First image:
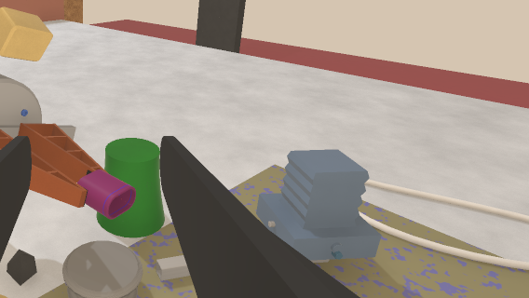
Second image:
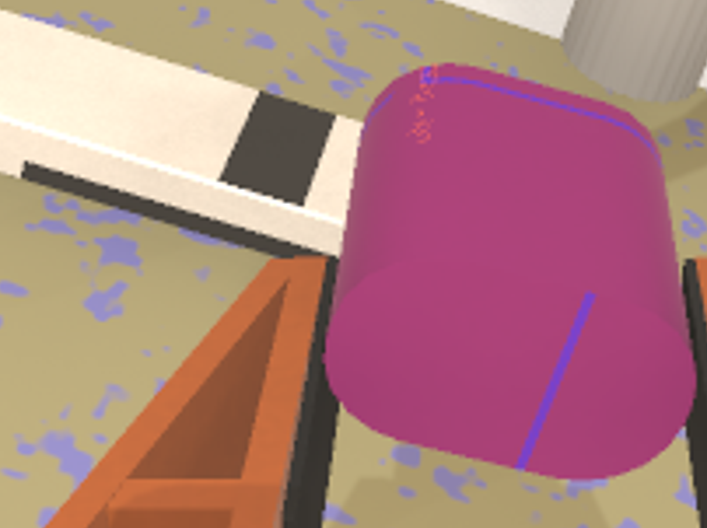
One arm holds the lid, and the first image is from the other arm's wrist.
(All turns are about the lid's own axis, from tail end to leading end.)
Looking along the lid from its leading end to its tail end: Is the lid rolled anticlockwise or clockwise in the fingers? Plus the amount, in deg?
Anticlockwise, 17 degrees
